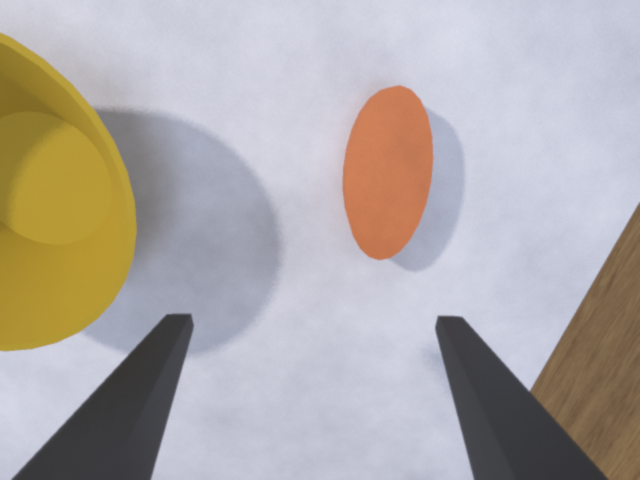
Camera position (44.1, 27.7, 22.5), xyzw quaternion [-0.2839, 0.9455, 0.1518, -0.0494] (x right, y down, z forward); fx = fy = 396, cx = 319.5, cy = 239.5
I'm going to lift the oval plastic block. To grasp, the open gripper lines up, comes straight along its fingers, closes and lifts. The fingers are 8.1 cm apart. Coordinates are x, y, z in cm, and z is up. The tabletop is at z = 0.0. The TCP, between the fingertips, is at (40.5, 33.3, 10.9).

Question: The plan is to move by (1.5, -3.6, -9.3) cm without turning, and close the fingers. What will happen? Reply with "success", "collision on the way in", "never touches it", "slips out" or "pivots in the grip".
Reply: collision on the way in

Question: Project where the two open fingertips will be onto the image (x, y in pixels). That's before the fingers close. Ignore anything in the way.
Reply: (251, 164) and (406, 165)

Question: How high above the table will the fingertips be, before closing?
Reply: 1.6 cm

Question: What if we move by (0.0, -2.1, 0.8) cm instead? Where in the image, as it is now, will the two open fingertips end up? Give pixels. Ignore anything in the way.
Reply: (218, 280) and (489, 282)

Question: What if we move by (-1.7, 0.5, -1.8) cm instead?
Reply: (239, 327) and (448, 328)

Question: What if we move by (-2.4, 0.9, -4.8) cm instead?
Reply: (260, 307) and (434, 308)

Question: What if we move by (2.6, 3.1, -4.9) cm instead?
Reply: (142, 288) and (319, 289)

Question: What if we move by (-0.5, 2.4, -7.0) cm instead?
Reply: (220, 289) and (377, 290)

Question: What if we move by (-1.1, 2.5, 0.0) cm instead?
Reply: (187, 388) and (416, 389)

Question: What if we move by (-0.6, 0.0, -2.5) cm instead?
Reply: (226, 295) and (431, 297)
